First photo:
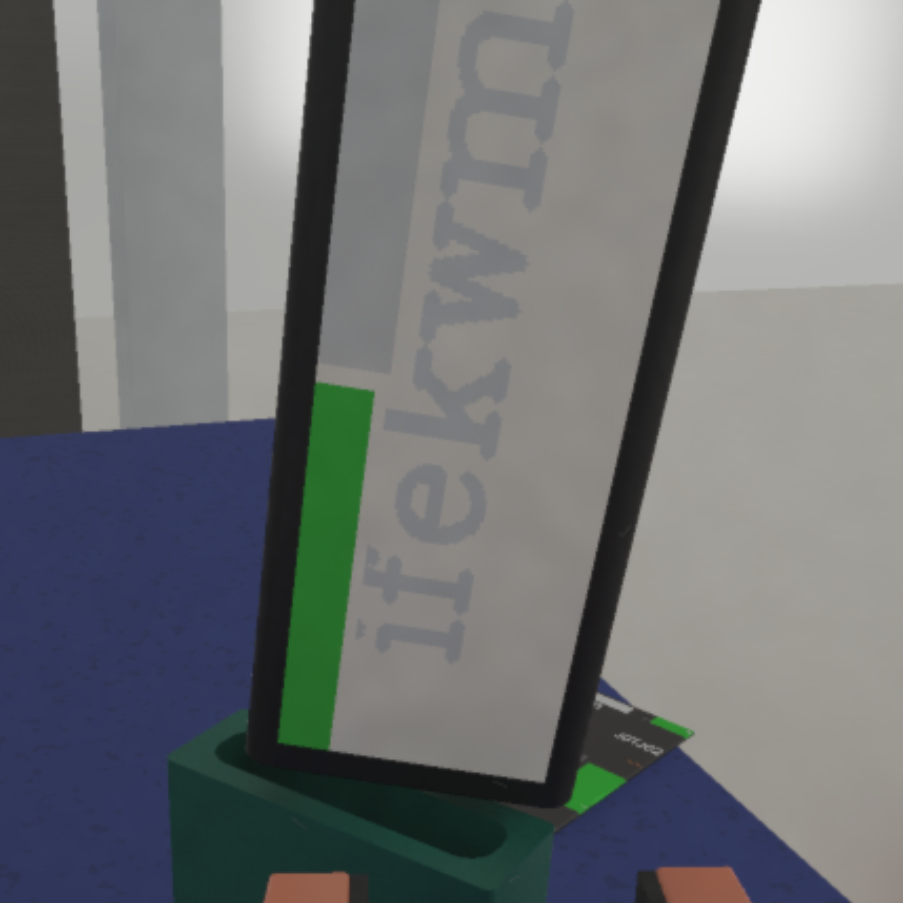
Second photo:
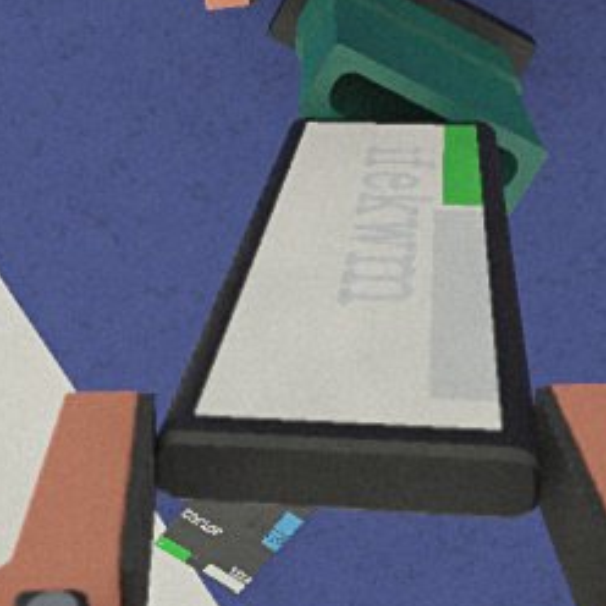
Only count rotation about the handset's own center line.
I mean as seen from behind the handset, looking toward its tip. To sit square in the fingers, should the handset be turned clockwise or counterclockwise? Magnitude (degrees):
1 degree clockwise
